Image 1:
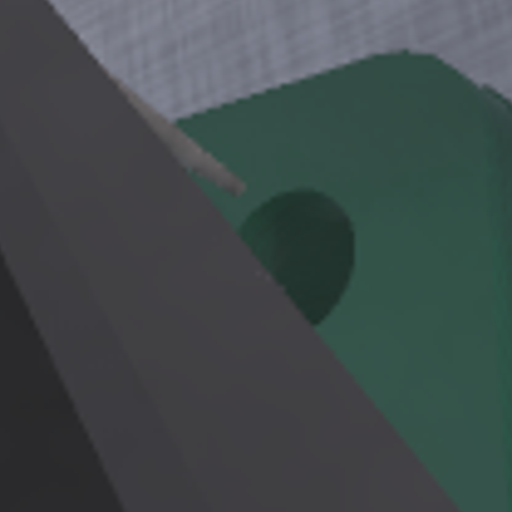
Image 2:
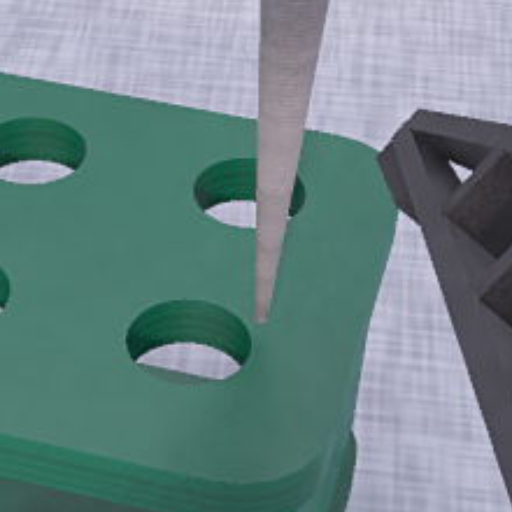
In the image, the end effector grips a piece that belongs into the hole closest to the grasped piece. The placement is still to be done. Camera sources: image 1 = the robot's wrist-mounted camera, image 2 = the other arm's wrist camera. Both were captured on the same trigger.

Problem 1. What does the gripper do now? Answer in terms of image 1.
Swing the piece's tail end 2° down in the image, pivoting on its tip. Shift the piece 3.6 mm down in the image and 7.7 mm closer to the camera. Then guide it straight in.
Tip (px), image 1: (238, 188)
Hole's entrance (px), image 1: (286, 264)
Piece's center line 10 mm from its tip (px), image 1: (172, 142)
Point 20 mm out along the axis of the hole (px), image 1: (143, 176)
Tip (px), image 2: (261, 318)
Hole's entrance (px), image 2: (188, 341)
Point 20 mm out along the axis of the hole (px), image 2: (194, 201)
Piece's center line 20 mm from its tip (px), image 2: (275, 180)
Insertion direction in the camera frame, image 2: [-0.03, 0.66, 0.75]
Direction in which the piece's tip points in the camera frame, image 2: [-0.04, 0.63, 0.78]
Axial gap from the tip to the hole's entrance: 2.4 mm
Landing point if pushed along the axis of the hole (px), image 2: (259, 333)
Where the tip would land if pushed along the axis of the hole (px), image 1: (254, 198)

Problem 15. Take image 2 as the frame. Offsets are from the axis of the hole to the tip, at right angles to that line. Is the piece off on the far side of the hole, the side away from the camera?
Yes

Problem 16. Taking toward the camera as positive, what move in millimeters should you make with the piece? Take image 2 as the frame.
2.1 mm
